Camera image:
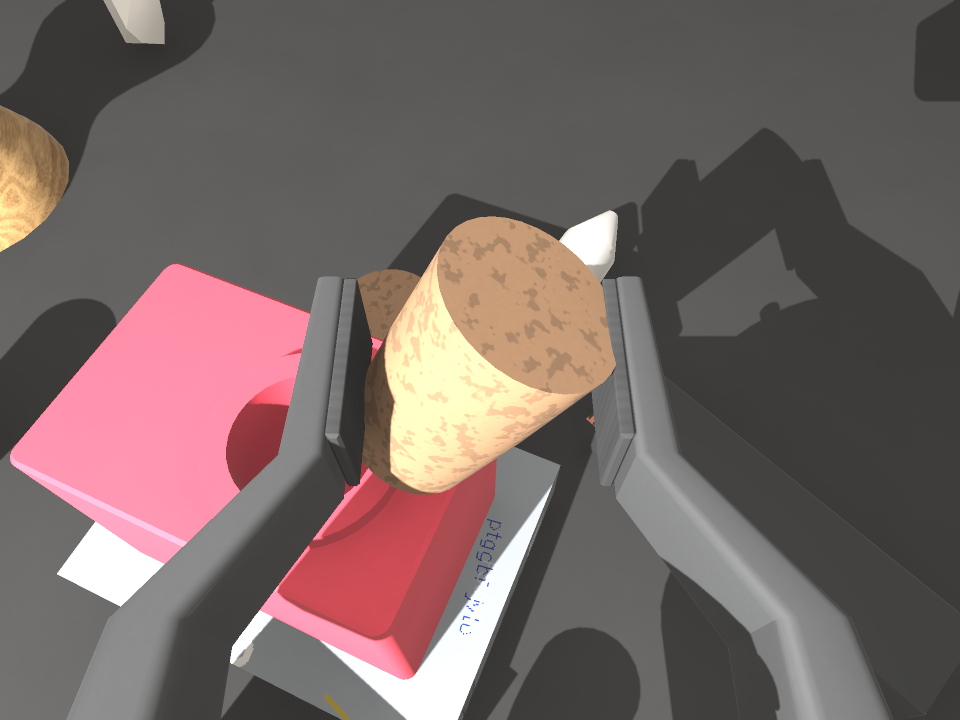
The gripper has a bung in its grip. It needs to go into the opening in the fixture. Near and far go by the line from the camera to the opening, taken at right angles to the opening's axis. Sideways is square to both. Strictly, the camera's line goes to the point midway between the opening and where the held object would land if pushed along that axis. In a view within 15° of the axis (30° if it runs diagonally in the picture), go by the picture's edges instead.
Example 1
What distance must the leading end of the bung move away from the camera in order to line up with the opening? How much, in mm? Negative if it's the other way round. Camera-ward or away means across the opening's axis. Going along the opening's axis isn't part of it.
+9.5

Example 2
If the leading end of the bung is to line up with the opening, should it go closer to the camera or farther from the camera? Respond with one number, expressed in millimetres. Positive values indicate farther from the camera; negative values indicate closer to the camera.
+9.5
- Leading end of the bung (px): x=414, y=428
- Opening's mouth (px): x=302, y=440
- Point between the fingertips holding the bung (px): x=479, y=311
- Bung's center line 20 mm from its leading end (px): x=463, y=375
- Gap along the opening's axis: 7.3 mm
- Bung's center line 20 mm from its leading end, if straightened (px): x=404, y=374
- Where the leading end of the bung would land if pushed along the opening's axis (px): x=417, y=444
